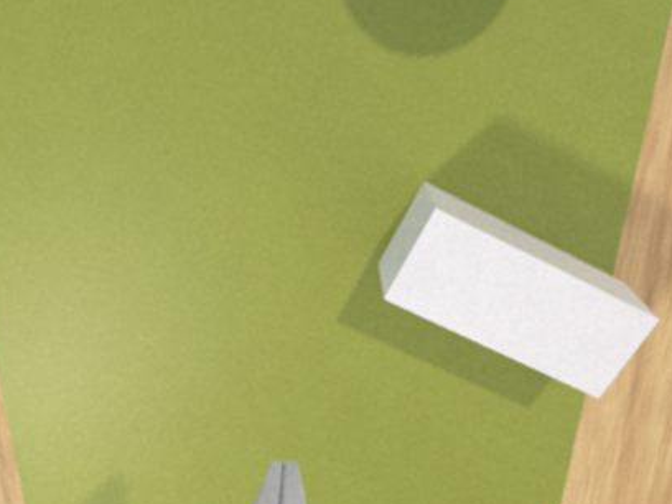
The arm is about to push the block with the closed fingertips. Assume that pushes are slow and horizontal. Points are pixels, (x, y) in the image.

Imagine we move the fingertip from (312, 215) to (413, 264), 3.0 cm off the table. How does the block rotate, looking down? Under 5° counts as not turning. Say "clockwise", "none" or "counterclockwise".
none
